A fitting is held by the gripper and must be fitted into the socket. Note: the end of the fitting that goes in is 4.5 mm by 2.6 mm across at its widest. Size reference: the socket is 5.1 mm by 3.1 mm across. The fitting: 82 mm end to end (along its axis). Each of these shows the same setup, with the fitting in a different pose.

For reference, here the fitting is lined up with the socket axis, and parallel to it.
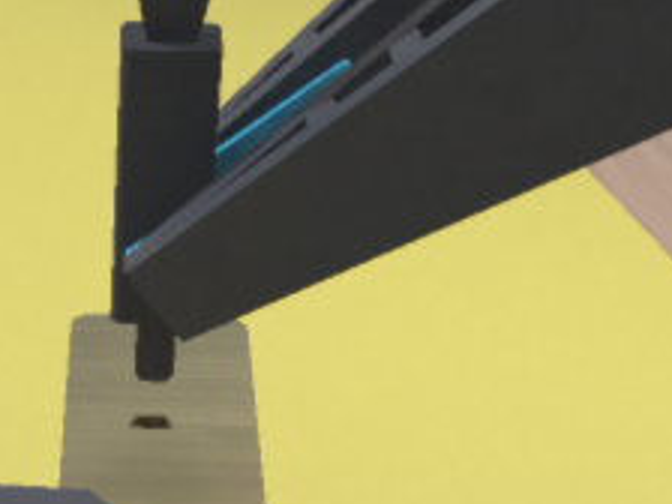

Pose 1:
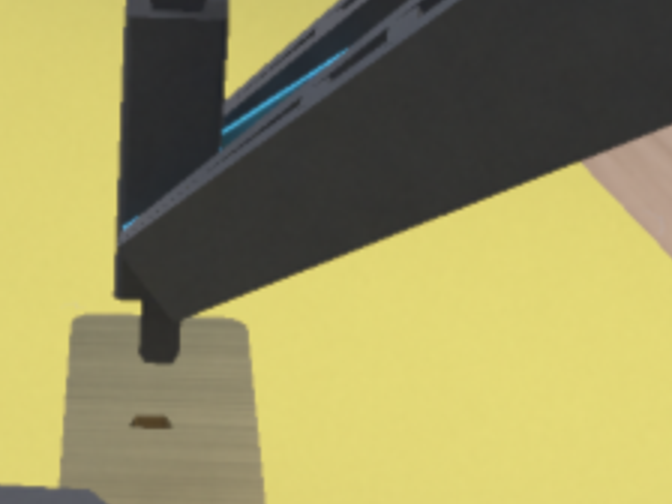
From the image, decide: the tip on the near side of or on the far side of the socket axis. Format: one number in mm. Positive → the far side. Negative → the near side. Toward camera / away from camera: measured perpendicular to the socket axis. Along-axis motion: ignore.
-3.5
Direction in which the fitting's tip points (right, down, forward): [0.00, 0.86, 0.51]

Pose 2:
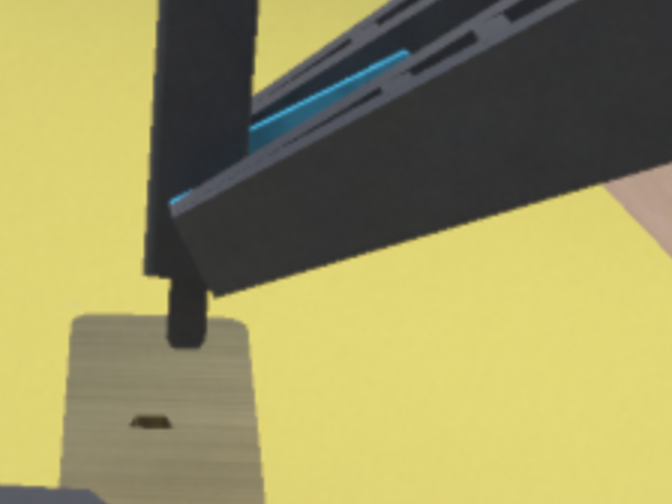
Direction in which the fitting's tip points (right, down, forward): [-0.02, 0.93, 0.37]

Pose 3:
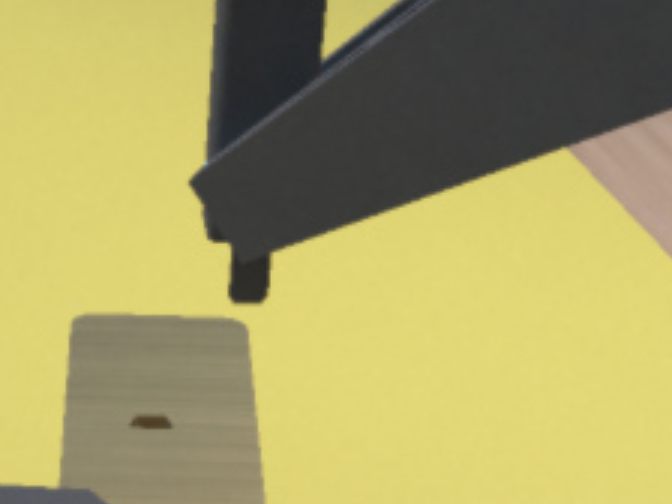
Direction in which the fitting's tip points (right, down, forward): [0.00, 0.85, 0.52]

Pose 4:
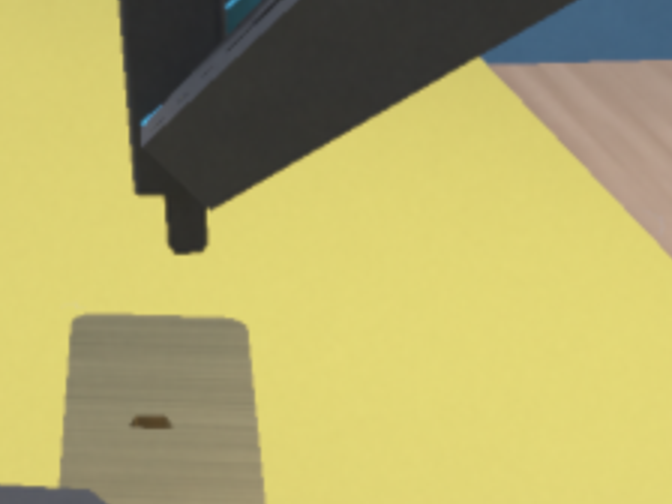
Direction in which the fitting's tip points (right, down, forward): [0.12, 0.81, 0.57]

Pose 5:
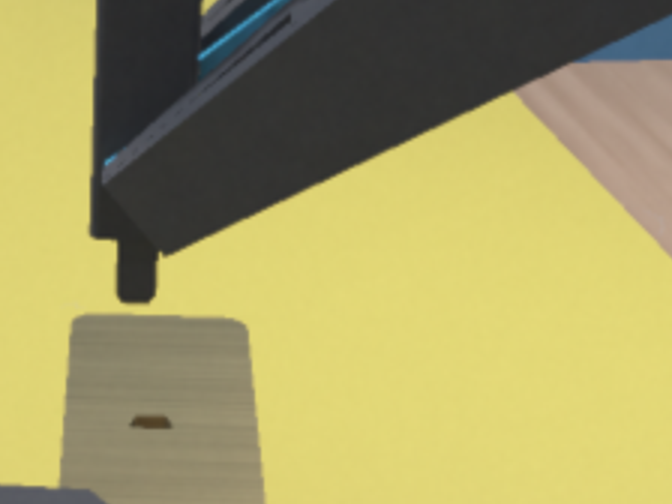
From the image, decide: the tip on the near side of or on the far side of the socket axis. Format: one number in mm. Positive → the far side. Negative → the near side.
-4.3
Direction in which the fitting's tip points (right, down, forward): [0.01, 0.85, 0.53]

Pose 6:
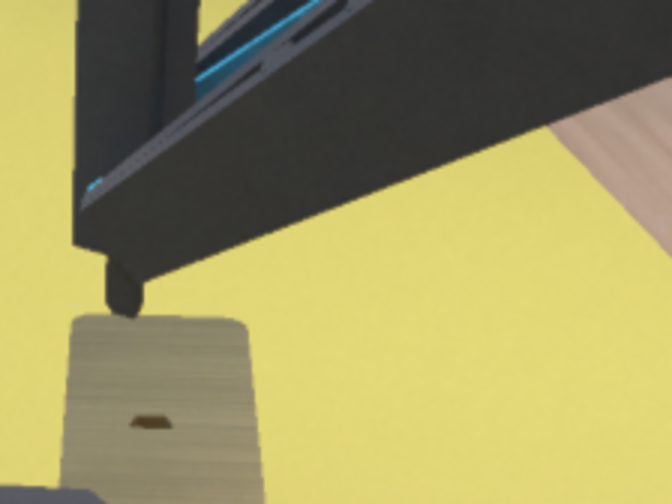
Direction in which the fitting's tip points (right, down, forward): [0.01, 0.82, 0.57]

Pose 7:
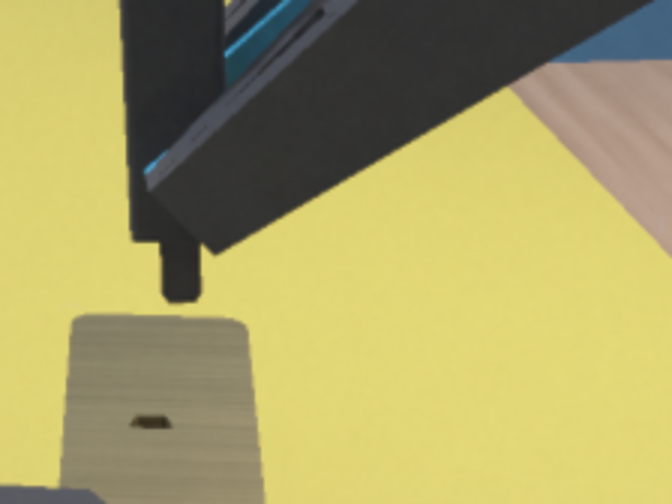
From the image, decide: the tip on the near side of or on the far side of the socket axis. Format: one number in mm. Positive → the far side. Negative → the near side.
-0.9
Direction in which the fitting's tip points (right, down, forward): [0.09, 0.85, 0.52]
